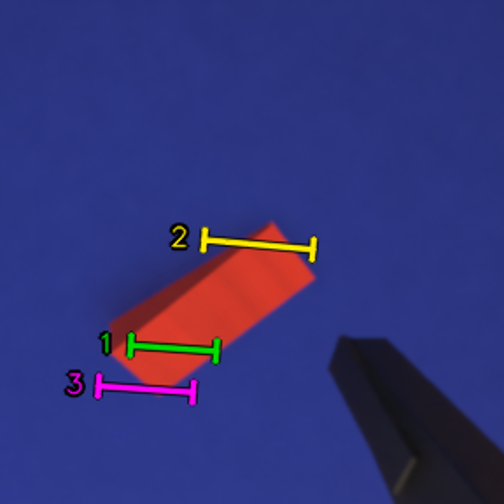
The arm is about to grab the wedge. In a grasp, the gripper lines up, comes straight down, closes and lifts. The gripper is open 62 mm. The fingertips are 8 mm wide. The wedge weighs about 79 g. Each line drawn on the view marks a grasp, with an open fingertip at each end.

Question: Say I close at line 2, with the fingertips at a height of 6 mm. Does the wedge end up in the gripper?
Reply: No.
